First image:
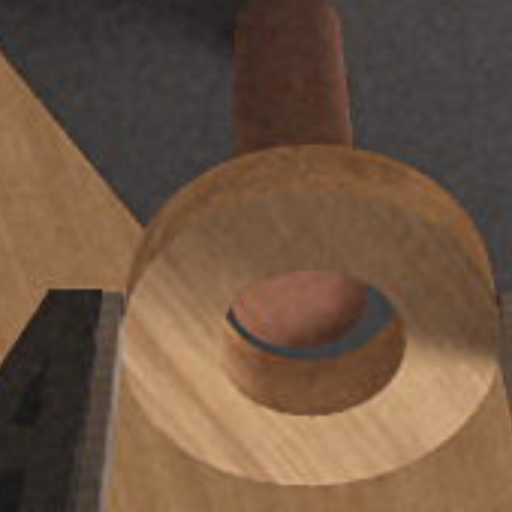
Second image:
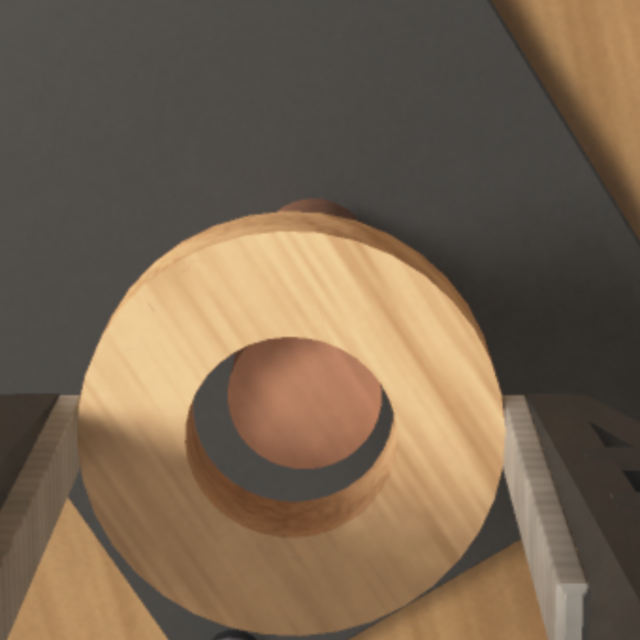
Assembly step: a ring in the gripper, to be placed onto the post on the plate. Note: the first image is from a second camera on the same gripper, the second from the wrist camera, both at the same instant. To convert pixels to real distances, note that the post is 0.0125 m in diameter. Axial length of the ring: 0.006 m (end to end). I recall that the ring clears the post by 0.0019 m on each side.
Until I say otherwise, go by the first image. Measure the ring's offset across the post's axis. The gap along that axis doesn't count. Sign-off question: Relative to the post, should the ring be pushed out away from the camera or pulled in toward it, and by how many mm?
Out away from the camera, 1 mm

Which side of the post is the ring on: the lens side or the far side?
the lens side

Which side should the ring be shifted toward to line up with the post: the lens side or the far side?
the far side

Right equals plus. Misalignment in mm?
1 mm
